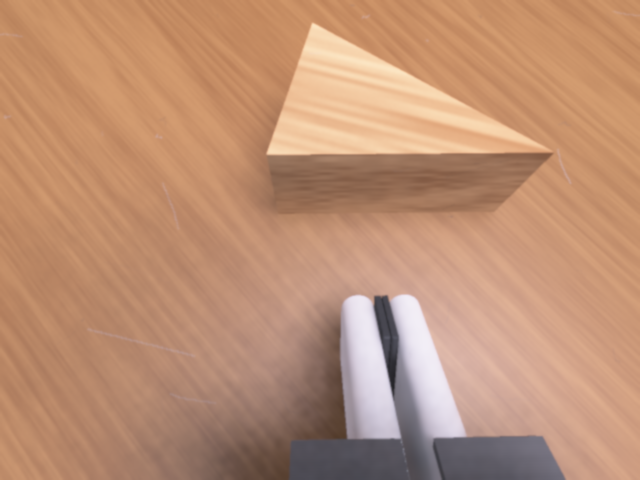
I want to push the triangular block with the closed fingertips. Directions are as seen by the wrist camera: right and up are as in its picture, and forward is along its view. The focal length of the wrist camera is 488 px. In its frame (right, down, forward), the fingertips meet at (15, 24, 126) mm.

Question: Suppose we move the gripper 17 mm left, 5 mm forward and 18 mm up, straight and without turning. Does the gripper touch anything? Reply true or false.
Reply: false

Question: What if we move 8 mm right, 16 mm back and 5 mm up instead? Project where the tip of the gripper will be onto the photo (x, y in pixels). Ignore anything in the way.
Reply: (422, 322)

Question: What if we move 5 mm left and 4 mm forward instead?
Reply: (358, 329)

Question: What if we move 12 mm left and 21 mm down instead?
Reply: (332, 412)

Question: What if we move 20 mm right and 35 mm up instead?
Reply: (454, 197)

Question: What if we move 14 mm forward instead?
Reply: (373, 323)
